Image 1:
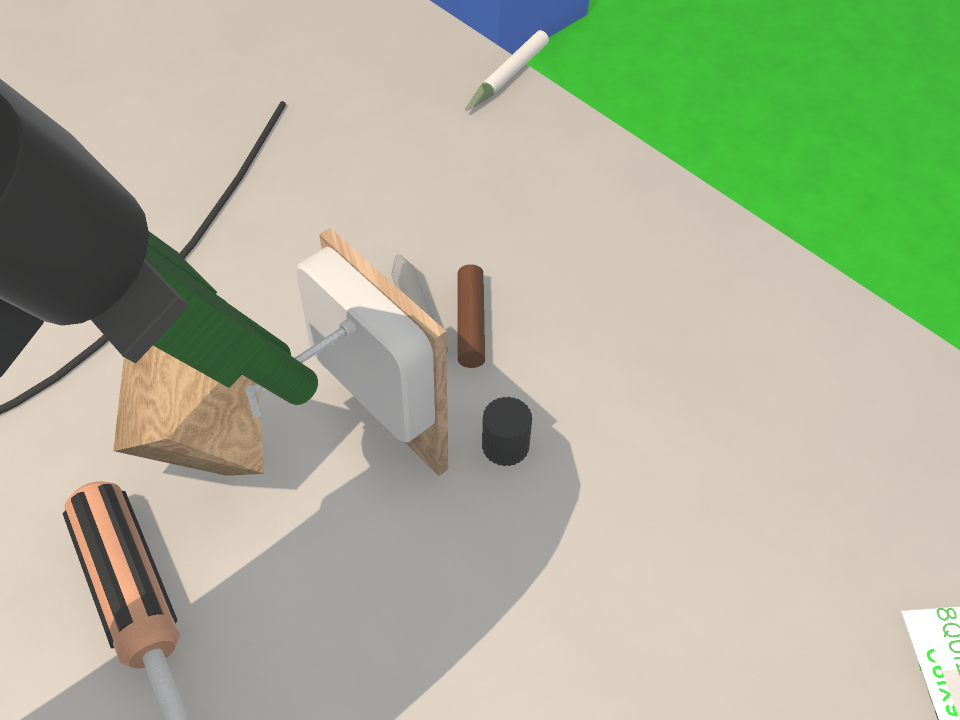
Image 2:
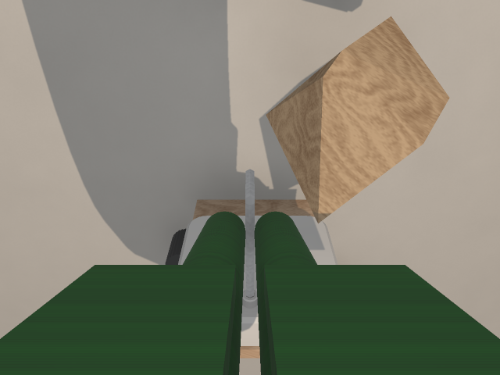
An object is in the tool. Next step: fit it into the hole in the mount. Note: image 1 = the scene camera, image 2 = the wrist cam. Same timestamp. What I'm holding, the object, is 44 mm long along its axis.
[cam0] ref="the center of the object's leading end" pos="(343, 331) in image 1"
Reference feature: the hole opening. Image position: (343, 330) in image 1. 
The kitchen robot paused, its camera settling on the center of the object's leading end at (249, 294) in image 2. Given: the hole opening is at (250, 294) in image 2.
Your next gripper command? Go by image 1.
It's lined up and straight, so guide it straight in.
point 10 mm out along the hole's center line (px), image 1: (322, 344)
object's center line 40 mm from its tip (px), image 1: (256, 387)
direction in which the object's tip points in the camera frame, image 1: [0.74, -0.53, 0.41]
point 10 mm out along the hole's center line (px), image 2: (250, 275)
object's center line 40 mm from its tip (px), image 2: (250, 204)
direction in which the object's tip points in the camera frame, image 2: [0.00, 0.85, 0.53]
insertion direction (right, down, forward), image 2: [0.00, 0.85, 0.53]
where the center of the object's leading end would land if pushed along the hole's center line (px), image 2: (249, 294)
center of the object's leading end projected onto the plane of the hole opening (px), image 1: (343, 330)
